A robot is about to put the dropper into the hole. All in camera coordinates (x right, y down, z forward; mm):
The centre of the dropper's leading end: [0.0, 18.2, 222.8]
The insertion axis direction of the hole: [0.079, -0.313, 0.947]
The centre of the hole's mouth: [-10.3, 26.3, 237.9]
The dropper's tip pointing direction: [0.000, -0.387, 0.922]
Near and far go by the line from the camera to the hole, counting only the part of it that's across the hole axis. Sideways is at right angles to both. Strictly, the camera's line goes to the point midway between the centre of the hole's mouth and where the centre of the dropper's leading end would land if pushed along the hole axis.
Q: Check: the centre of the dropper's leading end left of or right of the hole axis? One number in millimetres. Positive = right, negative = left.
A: 8.1
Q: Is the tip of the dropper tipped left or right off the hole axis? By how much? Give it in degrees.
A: Left, 5 degrees
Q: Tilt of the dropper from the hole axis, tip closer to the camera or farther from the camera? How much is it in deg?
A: Closer, 3 degrees
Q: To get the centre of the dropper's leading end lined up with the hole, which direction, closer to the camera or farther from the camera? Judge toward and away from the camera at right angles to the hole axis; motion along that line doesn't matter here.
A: Farther
